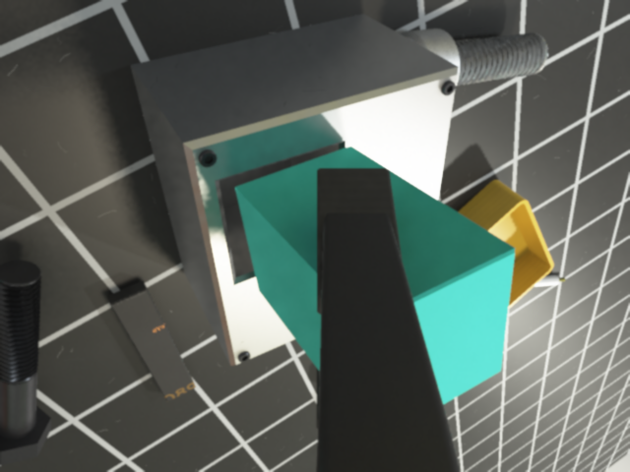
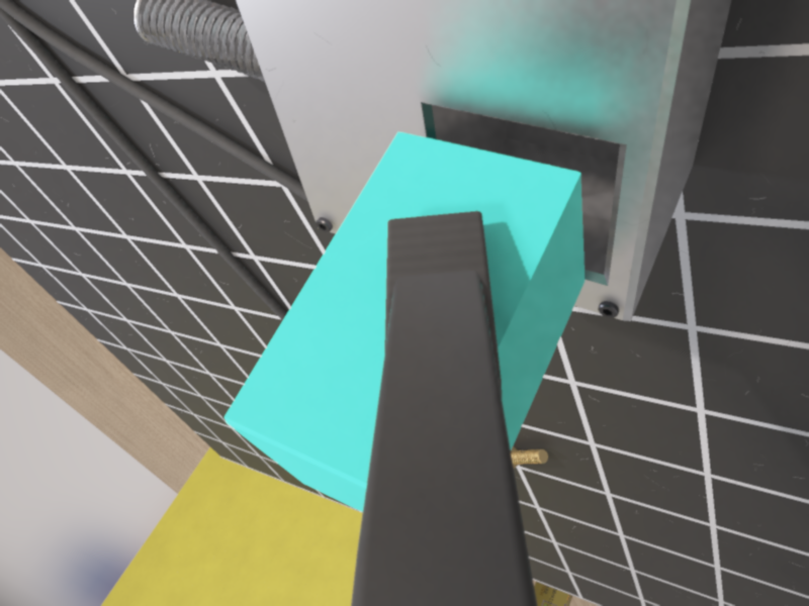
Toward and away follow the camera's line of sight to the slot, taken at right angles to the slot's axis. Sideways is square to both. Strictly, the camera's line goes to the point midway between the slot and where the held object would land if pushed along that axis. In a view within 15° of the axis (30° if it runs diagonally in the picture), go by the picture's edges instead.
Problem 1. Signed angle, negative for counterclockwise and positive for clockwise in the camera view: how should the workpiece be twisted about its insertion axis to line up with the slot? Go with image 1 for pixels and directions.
2°
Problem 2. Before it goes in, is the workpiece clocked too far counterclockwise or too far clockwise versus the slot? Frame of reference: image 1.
counterclockwise
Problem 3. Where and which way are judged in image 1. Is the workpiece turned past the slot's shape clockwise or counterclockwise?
counterclockwise
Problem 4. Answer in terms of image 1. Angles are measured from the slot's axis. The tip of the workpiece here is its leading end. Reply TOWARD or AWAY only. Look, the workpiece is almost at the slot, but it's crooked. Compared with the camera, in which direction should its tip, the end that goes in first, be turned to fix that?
TOWARD
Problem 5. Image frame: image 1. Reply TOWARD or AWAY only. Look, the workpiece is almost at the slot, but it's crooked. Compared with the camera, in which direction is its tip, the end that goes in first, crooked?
AWAY
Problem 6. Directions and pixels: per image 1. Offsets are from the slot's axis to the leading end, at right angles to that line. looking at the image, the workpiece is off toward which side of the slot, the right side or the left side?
the right side
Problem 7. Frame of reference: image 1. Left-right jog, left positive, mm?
3 mm
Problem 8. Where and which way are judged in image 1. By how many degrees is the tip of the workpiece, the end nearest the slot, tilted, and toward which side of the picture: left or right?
5° to the left
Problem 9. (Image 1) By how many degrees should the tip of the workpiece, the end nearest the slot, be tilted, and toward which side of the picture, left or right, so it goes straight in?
5° to the right
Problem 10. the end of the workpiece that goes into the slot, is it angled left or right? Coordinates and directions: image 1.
left
